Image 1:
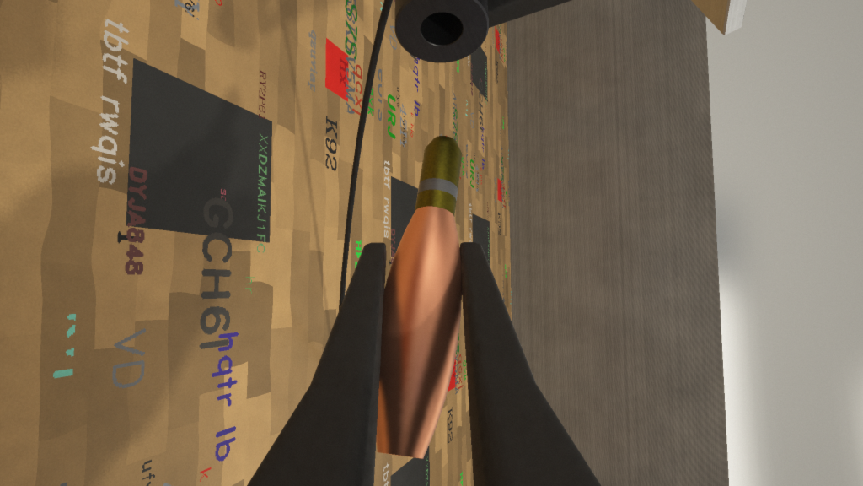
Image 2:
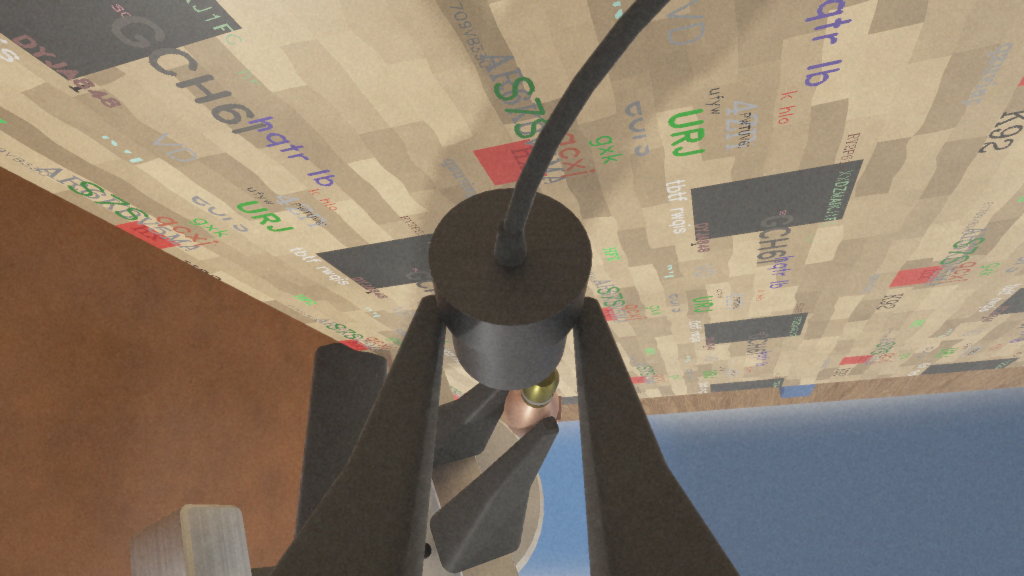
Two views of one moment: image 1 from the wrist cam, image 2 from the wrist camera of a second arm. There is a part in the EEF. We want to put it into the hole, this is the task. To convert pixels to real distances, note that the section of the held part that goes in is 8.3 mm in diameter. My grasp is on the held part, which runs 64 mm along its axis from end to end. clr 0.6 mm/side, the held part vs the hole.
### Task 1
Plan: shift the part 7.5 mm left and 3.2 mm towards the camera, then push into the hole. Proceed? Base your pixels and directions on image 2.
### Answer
No. Swing the part's back end 2.3° right and 7.8° towards the camera, pivoting on its tip. Then make that move, and push it straight in.
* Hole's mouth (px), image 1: x=441, y=29
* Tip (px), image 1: x=444, y=143
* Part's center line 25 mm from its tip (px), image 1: x=429, y=247
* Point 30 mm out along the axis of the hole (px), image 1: x=444, y=139
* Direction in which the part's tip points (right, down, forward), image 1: [0.13, -0.91, 0.39]
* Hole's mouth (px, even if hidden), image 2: x=509, y=338
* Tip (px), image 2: x=542, y=375
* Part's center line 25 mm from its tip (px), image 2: x=534, y=397
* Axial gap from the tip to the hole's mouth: 25.1 mm
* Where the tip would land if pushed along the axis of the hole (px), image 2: x=549, y=326
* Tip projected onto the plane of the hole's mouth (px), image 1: x=442, y=56
